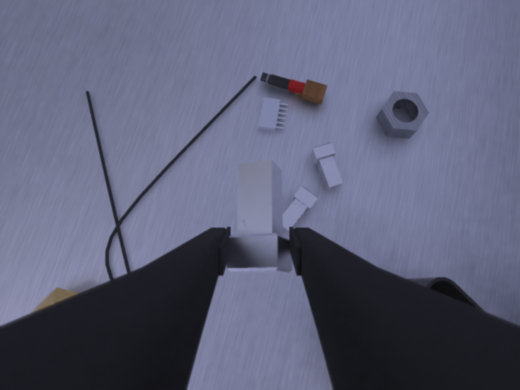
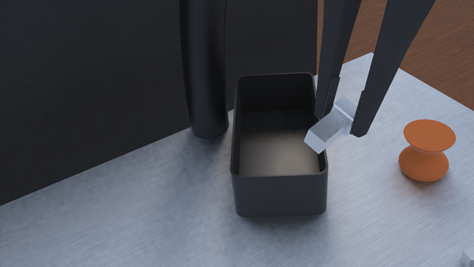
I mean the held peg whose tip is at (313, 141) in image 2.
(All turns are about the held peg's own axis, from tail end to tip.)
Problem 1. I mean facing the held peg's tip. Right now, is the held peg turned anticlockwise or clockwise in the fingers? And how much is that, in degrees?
20 degrees clockwise
